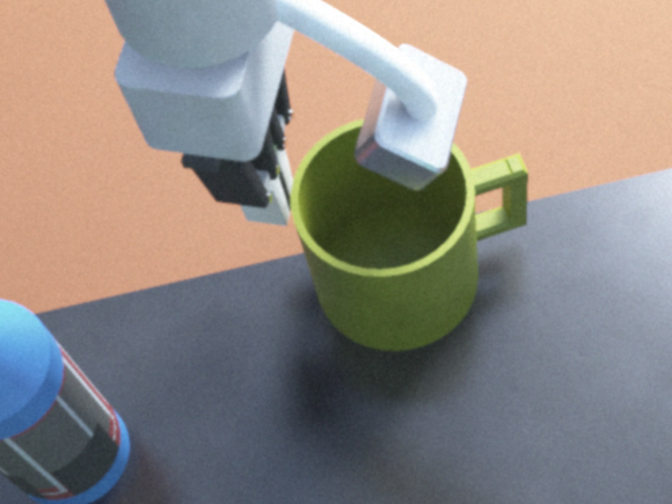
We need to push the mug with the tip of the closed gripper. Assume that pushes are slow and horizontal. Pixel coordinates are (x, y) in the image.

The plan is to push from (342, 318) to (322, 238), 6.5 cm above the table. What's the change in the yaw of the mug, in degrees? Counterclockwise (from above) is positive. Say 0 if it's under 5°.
-28
